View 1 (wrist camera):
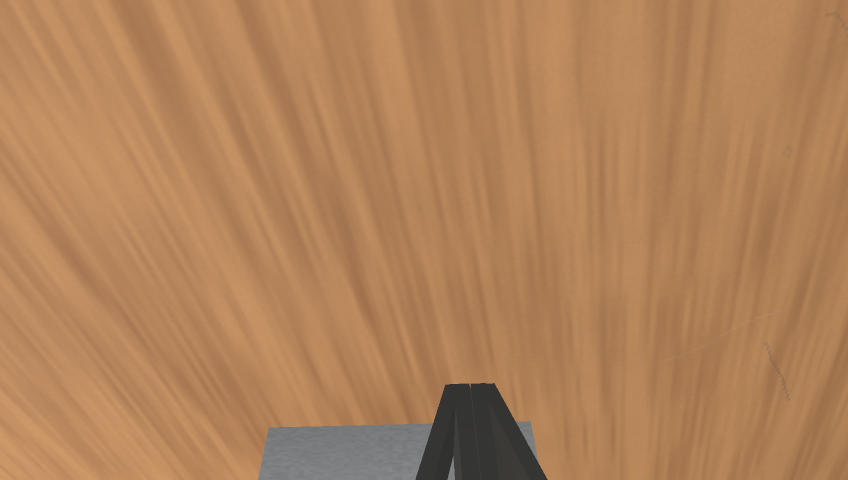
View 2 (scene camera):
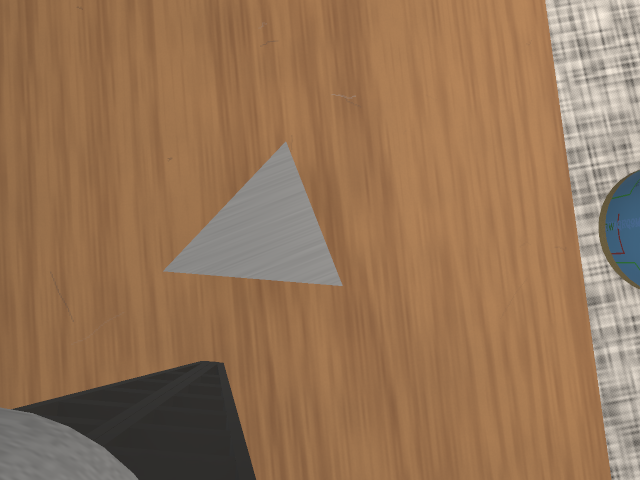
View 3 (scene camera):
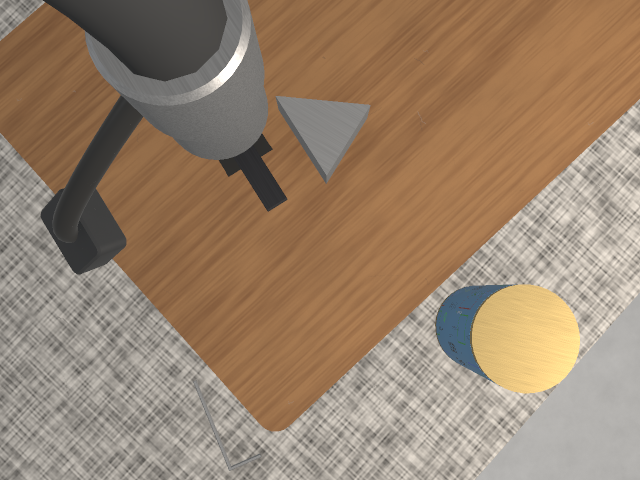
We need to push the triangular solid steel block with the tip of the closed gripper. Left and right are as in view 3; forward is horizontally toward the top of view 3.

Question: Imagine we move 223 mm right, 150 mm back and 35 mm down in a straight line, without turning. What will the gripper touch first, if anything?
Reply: The can
